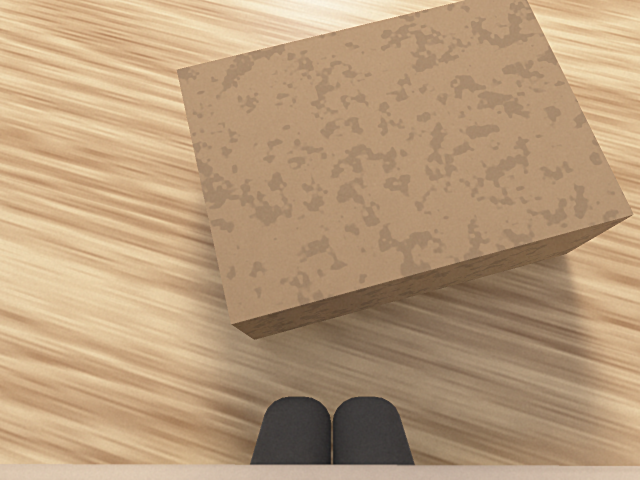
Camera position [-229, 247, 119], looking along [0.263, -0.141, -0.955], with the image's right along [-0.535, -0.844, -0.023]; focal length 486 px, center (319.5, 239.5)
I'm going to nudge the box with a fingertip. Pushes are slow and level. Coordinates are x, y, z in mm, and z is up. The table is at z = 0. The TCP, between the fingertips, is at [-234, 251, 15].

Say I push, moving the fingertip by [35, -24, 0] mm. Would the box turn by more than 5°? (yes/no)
yes
